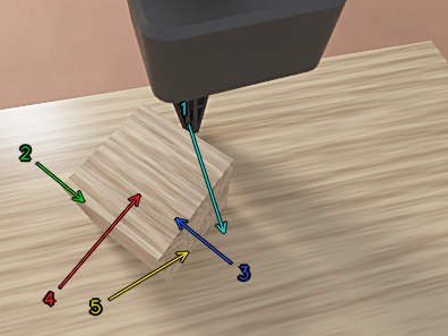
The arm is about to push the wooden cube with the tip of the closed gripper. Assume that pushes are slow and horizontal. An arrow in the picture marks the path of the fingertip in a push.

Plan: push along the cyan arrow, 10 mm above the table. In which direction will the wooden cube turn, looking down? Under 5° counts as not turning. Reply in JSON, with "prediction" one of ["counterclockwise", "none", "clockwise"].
{"prediction": "clockwise"}
